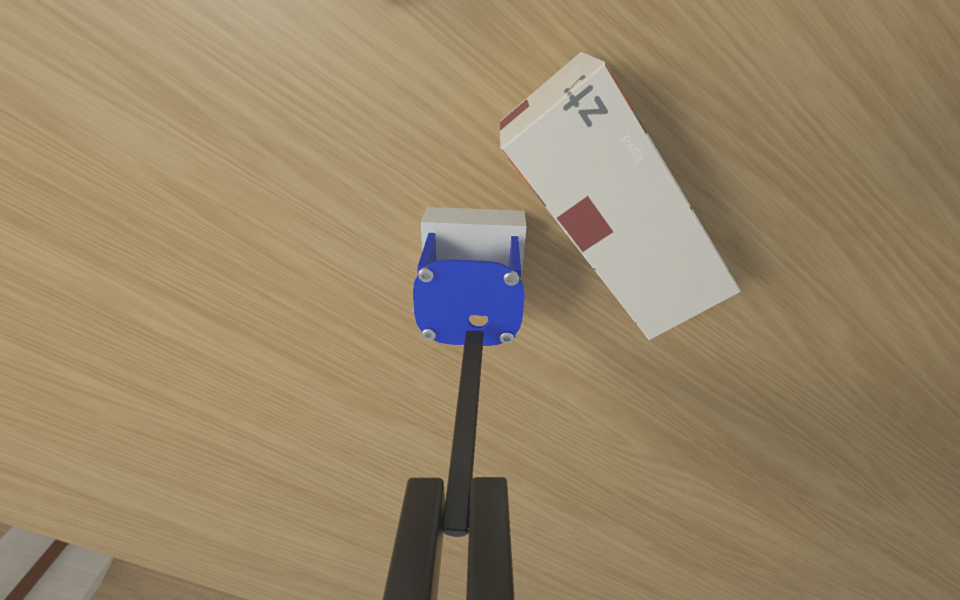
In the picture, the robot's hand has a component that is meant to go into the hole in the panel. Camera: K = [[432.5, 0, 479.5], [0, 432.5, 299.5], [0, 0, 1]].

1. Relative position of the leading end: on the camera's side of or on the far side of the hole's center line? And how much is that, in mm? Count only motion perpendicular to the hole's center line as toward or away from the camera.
1 mm to the far side

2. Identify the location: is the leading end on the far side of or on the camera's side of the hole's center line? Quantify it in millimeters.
1 mm to the far side

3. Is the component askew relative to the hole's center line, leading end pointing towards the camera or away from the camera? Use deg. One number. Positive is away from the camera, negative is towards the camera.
-12

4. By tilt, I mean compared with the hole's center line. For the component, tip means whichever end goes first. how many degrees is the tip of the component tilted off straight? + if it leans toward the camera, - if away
+12°
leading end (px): [474, 333]
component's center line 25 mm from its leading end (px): [469, 390]

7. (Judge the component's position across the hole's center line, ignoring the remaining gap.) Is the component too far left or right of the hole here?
left

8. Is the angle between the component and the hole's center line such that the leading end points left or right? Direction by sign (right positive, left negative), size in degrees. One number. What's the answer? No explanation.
1
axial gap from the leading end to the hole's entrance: 7 mm
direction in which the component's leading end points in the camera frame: [0.07, -0.71, 0.71]
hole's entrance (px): [478, 320]
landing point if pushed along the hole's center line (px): [475, 321]
